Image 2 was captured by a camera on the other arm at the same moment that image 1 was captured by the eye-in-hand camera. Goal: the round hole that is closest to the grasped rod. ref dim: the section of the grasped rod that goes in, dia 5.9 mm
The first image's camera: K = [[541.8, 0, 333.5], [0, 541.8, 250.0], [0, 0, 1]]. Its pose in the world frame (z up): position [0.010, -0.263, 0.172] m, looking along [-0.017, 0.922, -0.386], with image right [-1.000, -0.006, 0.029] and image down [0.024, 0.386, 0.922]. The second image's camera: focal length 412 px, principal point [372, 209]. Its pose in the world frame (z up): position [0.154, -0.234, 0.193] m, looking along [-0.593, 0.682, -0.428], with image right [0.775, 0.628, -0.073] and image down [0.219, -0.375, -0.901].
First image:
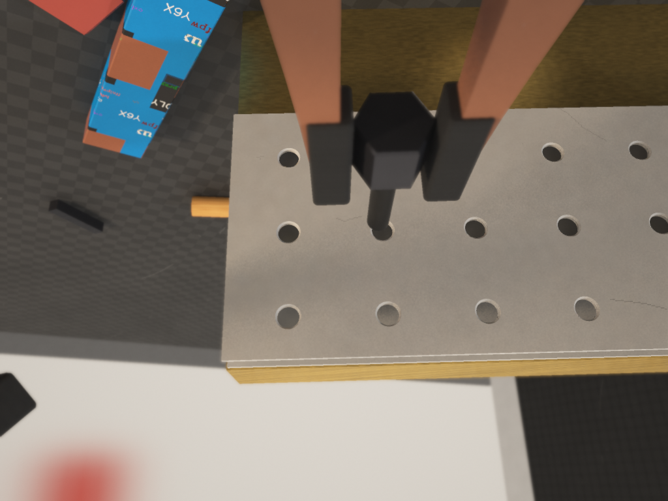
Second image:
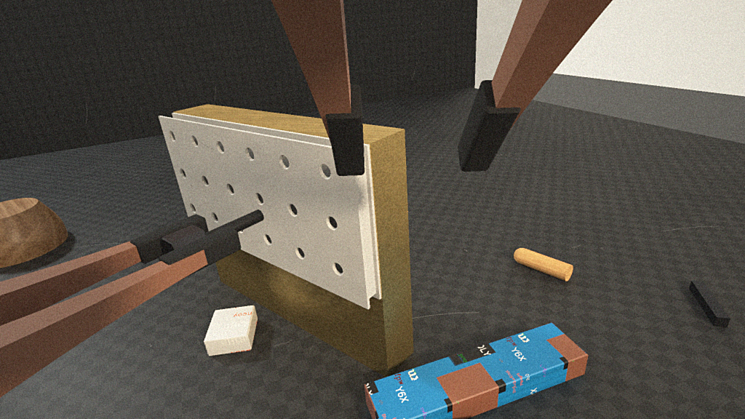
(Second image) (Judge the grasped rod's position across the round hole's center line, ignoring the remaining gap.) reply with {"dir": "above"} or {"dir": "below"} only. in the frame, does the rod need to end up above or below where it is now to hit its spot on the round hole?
{"dir": "below"}
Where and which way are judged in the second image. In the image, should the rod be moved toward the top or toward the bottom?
Bottom
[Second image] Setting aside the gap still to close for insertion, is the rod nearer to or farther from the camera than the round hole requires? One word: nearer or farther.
nearer
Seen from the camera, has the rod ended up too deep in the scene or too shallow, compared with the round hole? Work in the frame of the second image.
Too shallow
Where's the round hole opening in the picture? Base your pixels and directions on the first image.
[382, 229]
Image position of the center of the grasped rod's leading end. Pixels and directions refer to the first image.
[377, 220]
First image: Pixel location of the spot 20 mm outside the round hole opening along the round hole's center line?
[389, 199]
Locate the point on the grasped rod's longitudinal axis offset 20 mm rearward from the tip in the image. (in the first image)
[384, 184]
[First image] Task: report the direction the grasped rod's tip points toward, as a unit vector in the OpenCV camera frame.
[0.01, 0.37, 0.93]
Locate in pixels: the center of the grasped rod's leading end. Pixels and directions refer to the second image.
[259, 215]
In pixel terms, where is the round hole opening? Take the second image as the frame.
[292, 210]
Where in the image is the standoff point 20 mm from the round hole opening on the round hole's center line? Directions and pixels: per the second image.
[261, 225]
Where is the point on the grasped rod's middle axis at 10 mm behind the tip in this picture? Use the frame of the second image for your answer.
[242, 223]
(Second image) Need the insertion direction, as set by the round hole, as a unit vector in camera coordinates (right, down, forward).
[0.63, -0.37, 0.68]
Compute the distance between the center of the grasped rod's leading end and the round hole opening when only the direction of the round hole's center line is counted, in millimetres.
22.2
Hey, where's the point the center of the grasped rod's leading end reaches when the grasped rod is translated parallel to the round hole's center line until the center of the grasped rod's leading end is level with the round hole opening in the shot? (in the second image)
[294, 198]
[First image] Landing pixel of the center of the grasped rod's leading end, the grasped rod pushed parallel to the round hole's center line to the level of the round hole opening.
[372, 252]
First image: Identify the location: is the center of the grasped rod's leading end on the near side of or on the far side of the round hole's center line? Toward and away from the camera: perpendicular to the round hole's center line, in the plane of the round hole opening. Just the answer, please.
Near side
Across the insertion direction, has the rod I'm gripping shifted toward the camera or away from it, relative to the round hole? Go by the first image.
It has shifted toward the camera.
